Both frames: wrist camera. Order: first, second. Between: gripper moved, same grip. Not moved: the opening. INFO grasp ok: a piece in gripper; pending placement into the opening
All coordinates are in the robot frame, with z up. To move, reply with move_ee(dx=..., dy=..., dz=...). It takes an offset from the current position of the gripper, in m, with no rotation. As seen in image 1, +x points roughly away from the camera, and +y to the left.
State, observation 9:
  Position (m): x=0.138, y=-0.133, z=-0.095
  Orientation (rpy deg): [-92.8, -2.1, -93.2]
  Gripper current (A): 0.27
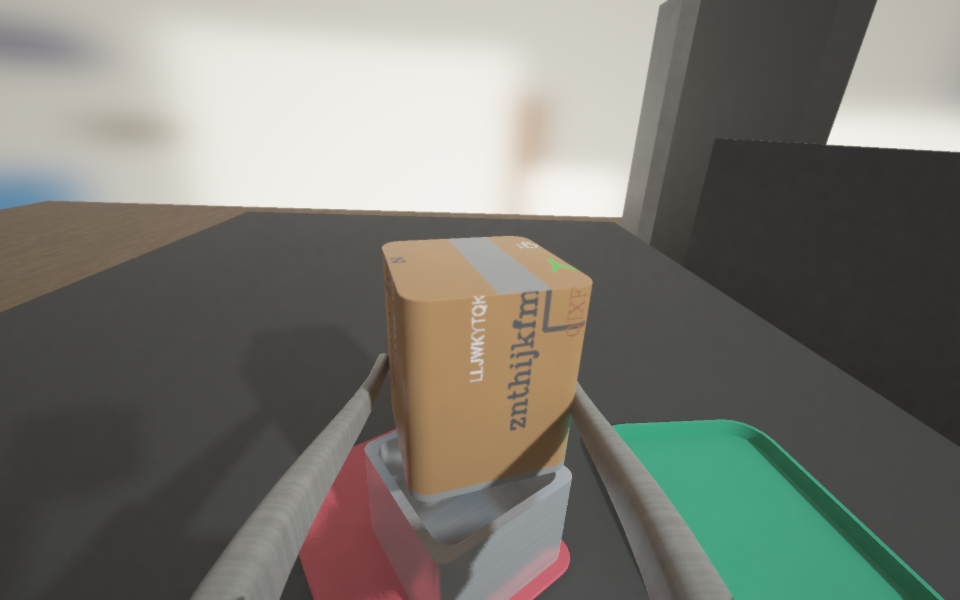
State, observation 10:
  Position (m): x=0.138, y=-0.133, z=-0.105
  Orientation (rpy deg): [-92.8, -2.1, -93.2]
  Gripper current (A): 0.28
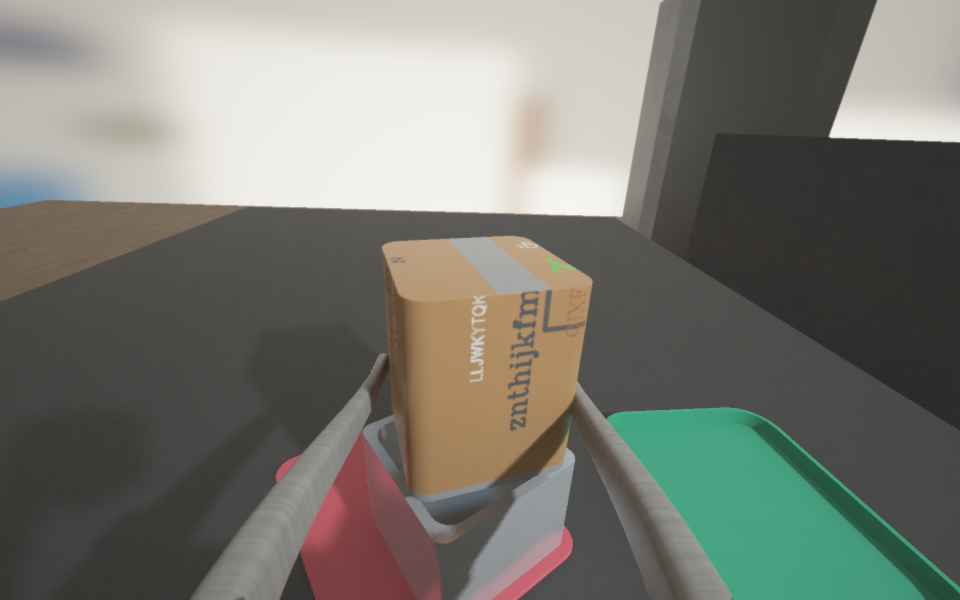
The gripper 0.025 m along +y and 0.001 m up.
move_ee(dx=0.000, dy=0.025, dz=0.001)
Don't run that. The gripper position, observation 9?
x=0.138, y=-0.133, z=-0.095
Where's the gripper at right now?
x=0.138, y=-0.133, z=-0.105
